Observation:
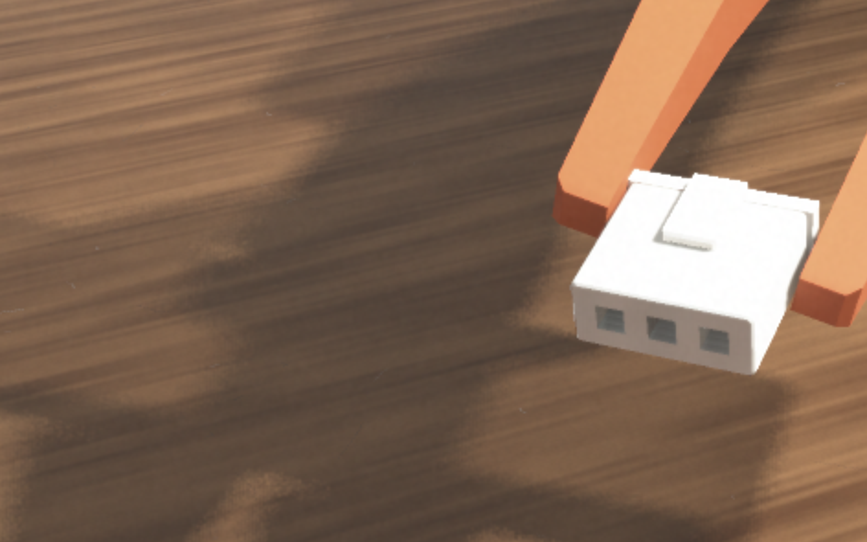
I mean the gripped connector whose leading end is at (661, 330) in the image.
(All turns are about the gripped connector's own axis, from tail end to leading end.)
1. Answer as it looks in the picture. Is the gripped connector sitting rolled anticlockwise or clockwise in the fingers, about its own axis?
Anticlockwise

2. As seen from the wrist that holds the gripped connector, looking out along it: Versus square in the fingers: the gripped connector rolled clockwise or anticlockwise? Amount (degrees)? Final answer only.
Clockwise, 13 deg

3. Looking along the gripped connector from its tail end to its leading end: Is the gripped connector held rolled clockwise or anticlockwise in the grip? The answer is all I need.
Clockwise

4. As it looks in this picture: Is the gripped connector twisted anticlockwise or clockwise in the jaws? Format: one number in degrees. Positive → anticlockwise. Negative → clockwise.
13
